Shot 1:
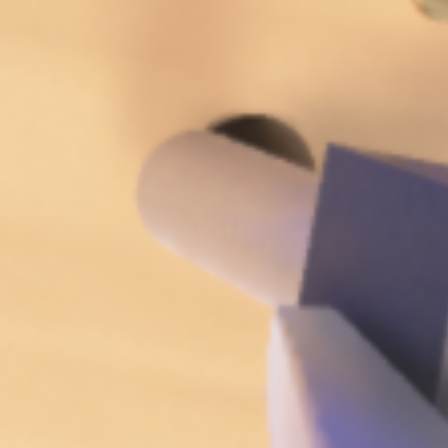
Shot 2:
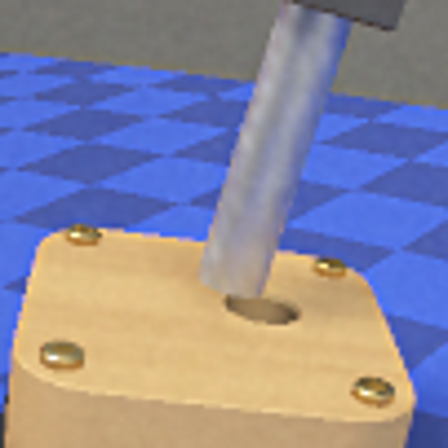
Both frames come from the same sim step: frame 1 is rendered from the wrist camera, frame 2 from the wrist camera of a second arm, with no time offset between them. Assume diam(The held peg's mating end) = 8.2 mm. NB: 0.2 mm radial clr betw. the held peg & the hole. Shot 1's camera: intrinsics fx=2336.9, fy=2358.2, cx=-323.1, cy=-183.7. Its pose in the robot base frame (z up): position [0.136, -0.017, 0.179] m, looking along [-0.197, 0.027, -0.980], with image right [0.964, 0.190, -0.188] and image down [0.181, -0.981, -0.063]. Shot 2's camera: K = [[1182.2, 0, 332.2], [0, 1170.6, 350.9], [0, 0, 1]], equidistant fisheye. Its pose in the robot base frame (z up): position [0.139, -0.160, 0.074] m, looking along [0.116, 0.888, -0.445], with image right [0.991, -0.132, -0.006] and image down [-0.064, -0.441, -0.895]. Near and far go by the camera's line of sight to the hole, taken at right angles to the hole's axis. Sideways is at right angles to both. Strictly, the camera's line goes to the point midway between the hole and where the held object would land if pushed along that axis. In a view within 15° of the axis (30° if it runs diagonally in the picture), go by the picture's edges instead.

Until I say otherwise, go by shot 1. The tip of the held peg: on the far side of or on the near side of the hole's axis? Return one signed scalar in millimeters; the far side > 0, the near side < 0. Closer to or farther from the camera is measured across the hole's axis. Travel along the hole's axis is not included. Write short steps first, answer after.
Shot 1: leading end at [195, 192], hole at [255, 178]
Shot 2: leading end at [230, 282], hole at [263, 307]
Let g be the gap along the axis, d the offset away from shot 1's camera, and s the offset downward in shot 1
s ≈ 2.7 mm
In shot 1 it looks -3.0 mm out along the axis: 0.28 g + 0.96 d - 0.03 s = -3.0
In shot 2 it looks 2.3 mm out along the axis: 0.92 g - 0.06 d - 0.39 s = 2.3
Solving: g = 3.4 mm, d = -4.0 mm
=> -4.0
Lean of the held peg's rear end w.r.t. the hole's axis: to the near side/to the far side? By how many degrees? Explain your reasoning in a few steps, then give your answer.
If it were straight, the held peg would be seen about 15° from end-on
It's seen about 22° from end-on
Its rear end leans 22 - 15 = 7° to the far side, so its leading end points to the near side
=> 7 degrees to the far side
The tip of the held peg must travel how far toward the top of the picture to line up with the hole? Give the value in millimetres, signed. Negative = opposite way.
2.7
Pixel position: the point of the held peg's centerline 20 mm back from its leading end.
[315, 250]
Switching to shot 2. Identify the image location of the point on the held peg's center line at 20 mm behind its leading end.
[280, 126]
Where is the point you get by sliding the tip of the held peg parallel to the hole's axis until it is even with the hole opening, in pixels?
[225, 307]
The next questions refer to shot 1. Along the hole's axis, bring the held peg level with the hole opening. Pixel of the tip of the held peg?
[184, 185]
